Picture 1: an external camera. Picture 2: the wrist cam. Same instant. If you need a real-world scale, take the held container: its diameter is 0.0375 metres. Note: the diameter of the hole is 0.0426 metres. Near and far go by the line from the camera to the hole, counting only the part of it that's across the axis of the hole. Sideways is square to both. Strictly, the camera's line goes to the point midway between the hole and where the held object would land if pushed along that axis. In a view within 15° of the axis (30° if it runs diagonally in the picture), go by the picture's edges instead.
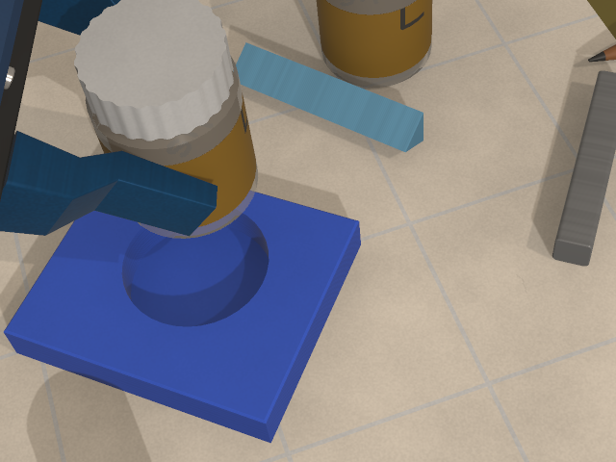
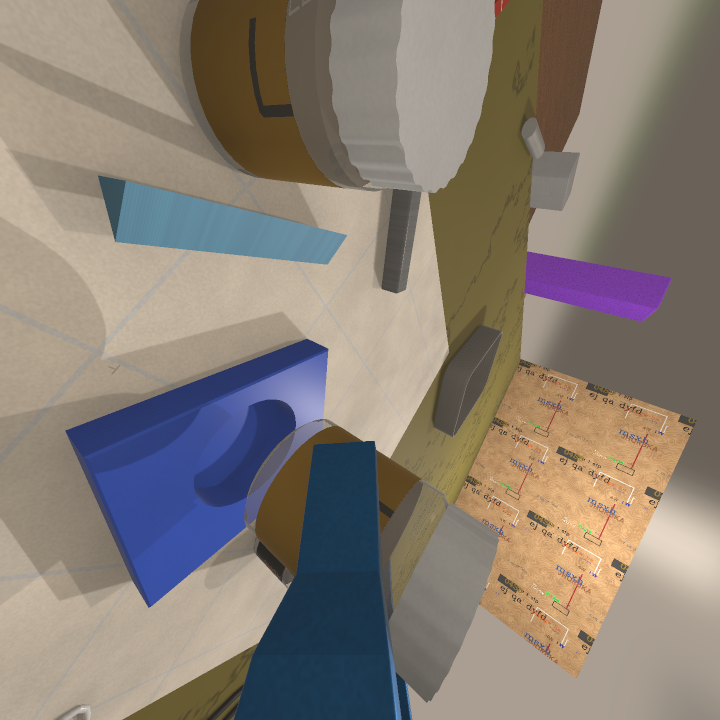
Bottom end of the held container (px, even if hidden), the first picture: (191, 184)
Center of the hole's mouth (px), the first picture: (195, 262)
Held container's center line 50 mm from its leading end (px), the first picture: (154, 62)
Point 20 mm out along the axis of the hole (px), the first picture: (182, 221)
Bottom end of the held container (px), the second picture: (292, 470)
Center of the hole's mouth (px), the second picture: (252, 452)
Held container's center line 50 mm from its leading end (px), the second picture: (443, 590)
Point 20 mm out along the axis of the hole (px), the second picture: (289, 483)
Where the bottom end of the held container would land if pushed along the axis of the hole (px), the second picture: (246, 433)
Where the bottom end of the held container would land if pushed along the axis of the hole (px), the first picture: (204, 232)
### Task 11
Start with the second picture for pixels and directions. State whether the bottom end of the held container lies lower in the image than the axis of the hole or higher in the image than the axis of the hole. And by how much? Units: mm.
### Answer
Higher, 3.5 mm
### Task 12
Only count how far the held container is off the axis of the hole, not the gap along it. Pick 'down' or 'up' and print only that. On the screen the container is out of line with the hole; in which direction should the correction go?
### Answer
down
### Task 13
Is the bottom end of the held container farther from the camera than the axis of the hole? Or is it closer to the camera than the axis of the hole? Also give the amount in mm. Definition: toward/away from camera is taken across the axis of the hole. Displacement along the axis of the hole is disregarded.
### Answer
Closer, 9.8 mm
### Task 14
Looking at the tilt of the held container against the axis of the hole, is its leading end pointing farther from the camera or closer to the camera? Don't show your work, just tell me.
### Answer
Closer
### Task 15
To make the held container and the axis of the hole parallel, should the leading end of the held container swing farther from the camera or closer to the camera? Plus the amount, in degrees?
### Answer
Farther, 3 deg
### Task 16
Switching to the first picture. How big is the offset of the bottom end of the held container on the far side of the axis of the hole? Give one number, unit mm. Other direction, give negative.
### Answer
9.1
